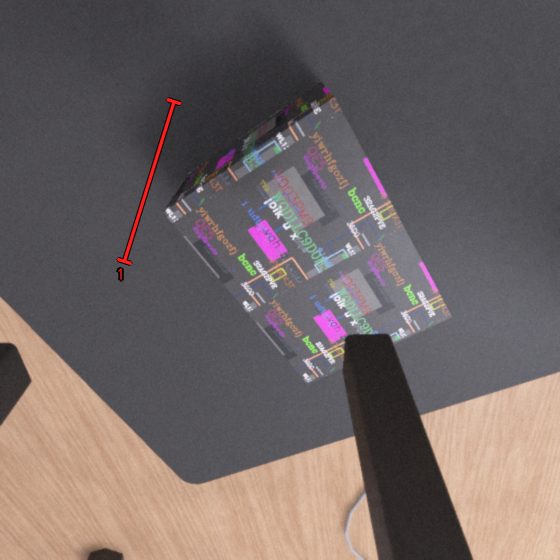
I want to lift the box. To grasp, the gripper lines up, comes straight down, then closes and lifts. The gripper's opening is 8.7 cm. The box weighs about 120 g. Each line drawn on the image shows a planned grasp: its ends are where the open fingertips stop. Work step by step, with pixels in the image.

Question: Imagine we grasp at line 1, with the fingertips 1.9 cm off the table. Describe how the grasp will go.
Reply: Open fingertips: [124, 261] and [174, 101]
Way in: clear.
Between the pads: nothing. They close 0.6 cm to the side of it.
Answer: The fingers miss it, and close on air.
